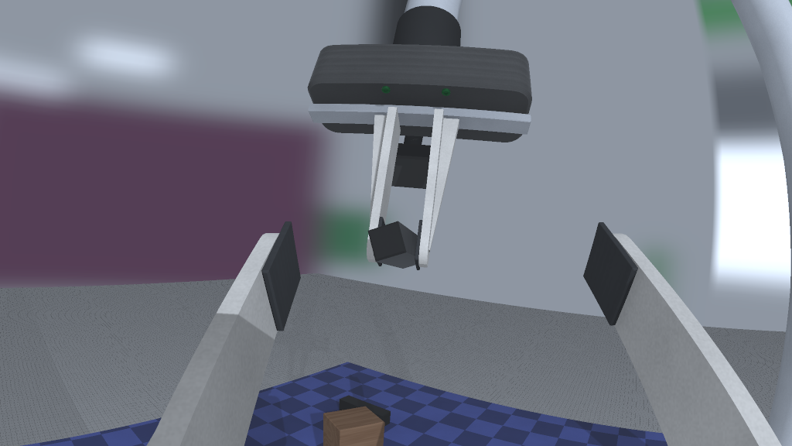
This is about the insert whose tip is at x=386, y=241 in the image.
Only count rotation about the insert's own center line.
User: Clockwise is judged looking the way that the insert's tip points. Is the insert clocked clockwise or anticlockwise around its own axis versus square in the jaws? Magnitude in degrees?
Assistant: clockwise, 21°
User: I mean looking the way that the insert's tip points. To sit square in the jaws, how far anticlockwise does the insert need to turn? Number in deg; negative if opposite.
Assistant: +21
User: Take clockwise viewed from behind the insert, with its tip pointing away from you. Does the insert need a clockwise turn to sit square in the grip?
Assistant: no
